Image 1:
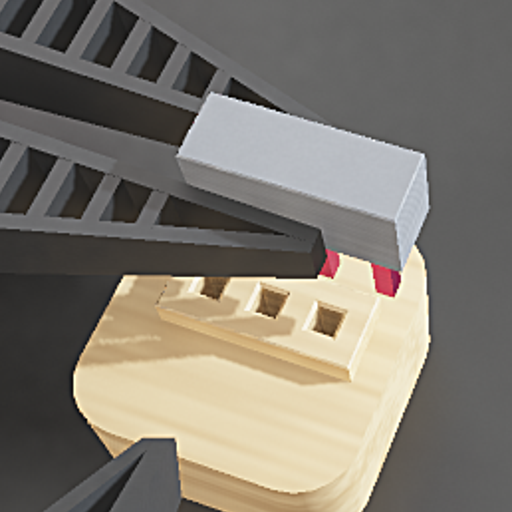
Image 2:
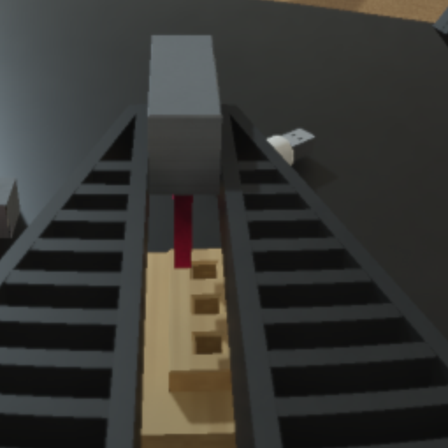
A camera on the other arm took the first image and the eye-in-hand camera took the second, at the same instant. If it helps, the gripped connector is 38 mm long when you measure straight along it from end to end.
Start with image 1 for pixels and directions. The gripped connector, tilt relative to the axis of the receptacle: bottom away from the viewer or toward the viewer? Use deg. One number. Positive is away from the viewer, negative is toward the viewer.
1
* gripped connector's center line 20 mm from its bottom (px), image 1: [314, 212]
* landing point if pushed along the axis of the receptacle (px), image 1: [334, 297]
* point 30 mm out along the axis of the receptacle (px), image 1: [242, 219]
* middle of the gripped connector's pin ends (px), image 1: [328, 268]
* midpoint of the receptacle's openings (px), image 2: [206, 304]
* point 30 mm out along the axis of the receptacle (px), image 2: [206, 186]
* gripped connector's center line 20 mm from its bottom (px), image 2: [182, 149]
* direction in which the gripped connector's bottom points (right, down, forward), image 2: [0.00, 0.92, 0.38]
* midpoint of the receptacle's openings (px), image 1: [267, 301]

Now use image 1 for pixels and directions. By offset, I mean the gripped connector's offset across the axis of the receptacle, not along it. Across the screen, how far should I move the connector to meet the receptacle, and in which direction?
12.5 mm to the left

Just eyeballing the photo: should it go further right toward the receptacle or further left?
It should go further left.

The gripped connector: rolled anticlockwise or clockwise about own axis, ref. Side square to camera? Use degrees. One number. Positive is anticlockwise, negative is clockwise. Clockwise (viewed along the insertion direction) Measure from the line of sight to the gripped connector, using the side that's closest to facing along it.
-35
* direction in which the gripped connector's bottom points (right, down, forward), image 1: [0.02, 0.42, 0.91]

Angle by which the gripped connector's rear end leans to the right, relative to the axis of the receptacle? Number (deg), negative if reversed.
-1
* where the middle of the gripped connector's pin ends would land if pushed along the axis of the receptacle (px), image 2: [182, 270]
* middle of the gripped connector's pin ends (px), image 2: [181, 228]

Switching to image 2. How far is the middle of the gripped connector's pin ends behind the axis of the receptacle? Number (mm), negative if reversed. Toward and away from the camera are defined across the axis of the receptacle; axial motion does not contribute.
11.7

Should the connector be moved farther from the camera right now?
No
